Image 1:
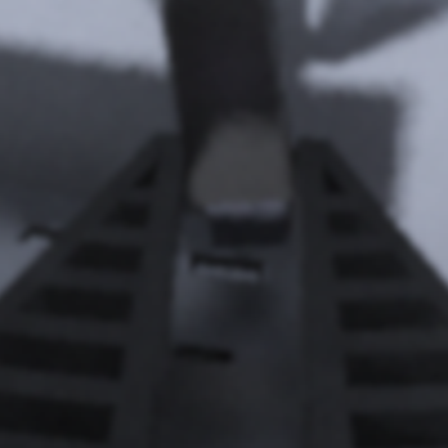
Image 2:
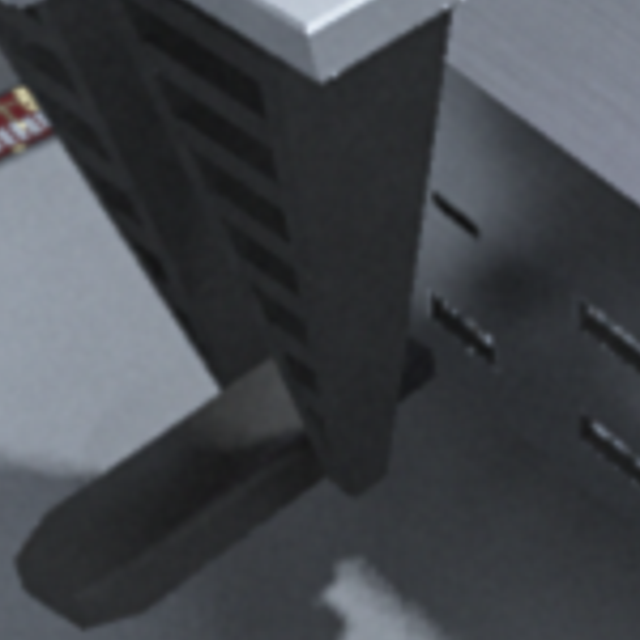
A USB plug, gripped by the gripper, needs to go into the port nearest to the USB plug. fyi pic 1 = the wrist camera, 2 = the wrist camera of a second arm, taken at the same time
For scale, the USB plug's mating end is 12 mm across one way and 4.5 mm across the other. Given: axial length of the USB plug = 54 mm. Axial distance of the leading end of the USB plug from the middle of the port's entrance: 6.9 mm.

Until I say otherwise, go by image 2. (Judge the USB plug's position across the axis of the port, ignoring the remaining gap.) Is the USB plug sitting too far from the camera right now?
Yes
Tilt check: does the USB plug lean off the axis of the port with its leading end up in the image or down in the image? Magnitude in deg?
up, 2.8°
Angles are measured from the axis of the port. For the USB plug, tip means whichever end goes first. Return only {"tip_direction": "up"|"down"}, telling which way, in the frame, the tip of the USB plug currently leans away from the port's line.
{"tip_direction": "up"}
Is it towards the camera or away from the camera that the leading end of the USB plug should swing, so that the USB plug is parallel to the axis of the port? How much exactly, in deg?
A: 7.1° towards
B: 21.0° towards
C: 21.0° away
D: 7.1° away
A
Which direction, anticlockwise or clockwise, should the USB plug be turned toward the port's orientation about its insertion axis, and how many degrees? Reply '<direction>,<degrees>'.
clockwise,7.8
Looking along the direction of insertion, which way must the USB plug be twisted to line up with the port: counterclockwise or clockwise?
clockwise
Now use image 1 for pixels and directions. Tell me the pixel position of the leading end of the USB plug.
[252, 238]
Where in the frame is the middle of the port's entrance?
[227, 266]
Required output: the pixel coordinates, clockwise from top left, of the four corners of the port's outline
[191, 251], [268, 260], [264, 280], [185, 270]
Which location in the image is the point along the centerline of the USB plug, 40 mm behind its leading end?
[223, 42]
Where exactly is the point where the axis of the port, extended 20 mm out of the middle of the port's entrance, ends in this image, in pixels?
[228, 176]
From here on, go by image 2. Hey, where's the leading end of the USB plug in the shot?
[400, 344]
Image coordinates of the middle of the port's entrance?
[463, 330]
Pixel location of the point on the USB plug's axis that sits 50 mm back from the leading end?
[77, 573]
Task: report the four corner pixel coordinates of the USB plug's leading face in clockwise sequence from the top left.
[363, 311], [434, 348], [438, 376], [367, 340]
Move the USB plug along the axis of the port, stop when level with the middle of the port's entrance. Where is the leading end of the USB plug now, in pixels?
[444, 316]
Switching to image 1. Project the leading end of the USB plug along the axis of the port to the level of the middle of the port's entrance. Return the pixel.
[251, 267]
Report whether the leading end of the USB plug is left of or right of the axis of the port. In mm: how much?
right, 3.8 mm
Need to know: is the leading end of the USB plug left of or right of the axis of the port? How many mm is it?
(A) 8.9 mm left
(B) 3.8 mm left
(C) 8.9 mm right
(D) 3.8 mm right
D
